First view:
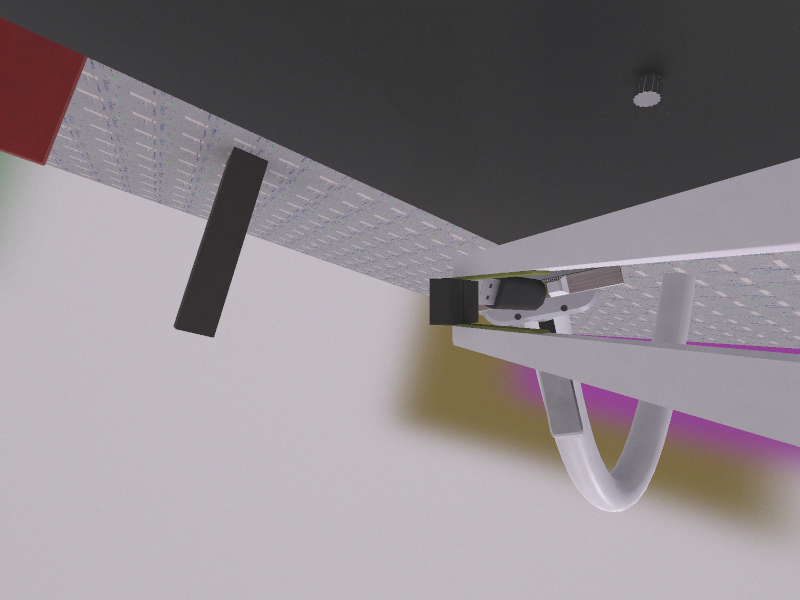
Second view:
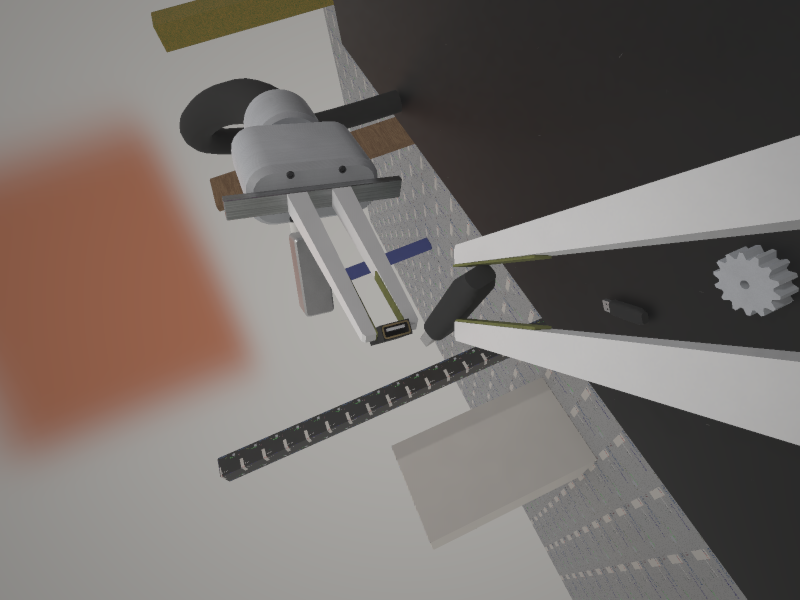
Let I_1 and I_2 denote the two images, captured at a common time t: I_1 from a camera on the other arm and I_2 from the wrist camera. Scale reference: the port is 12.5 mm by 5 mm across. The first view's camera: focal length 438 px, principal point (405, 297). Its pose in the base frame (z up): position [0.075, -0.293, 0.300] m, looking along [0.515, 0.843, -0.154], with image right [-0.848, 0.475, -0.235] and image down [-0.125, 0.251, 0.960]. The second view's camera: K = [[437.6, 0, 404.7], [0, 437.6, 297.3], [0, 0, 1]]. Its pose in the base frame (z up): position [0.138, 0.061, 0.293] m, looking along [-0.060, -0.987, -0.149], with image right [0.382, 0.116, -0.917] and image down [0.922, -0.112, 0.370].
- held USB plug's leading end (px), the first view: (477, 289)
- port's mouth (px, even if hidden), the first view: (468, 301)
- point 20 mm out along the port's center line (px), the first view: (488, 301)
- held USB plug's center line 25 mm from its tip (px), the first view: (509, 292)
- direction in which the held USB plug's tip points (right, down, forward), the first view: [-0.72, -0.04, -0.69]
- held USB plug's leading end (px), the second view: (433, 335)
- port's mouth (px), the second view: (396, 329)
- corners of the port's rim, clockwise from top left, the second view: (383, 327), (407, 321), (409, 331), (385, 337)
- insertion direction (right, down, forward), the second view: [-0.34, 0.20, 0.92]
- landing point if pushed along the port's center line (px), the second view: (410, 342)
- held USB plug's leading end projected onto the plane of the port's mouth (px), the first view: (449, 287)
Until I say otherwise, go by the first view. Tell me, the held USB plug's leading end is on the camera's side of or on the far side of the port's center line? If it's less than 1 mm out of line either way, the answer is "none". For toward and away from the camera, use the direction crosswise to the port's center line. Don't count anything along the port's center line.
far side
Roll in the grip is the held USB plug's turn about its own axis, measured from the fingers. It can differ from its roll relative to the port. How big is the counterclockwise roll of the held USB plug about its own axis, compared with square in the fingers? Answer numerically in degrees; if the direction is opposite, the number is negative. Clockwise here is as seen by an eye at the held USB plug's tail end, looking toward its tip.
31
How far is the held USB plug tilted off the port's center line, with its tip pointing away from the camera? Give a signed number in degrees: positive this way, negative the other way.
15
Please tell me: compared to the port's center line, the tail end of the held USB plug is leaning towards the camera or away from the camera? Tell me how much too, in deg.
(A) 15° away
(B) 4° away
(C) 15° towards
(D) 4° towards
C
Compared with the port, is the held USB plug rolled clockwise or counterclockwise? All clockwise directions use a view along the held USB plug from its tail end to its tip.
counterclockwise
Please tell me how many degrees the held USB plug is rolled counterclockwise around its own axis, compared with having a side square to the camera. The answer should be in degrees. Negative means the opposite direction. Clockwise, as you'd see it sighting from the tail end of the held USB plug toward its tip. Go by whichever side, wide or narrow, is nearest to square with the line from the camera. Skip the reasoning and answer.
11
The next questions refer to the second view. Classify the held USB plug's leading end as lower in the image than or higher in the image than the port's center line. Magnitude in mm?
lower, 8.1 mm
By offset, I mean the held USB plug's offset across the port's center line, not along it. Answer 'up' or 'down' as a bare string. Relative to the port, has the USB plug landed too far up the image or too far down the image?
down
